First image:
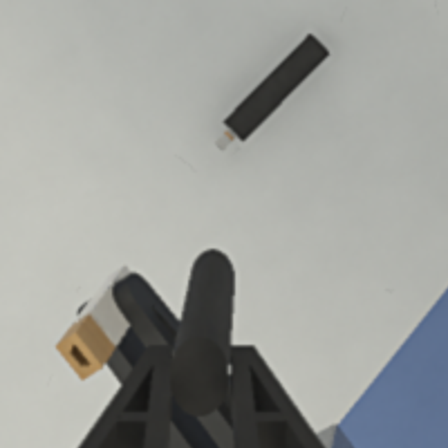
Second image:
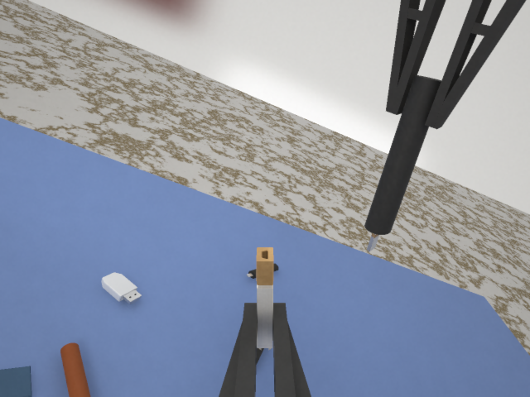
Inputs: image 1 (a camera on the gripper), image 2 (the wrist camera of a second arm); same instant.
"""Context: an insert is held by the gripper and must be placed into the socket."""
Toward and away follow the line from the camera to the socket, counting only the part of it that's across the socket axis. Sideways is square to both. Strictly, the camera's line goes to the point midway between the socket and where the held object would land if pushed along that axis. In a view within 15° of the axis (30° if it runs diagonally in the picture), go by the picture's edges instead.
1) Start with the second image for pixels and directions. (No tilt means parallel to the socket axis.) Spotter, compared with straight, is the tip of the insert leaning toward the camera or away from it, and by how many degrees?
Toward the camera, 2°
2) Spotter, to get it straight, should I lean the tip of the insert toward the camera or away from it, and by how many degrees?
Away from the camera, 2°
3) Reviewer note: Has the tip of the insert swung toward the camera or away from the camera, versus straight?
The tip has swung 2° toward the camera.
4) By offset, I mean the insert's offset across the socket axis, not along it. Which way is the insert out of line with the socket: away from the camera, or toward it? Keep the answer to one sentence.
It is out of line away from the camera.
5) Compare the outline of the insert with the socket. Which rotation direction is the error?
Clockwise
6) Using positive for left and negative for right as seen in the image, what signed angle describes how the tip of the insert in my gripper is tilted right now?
11°
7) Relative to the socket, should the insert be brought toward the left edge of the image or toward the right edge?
It should be brought toward the left edge.
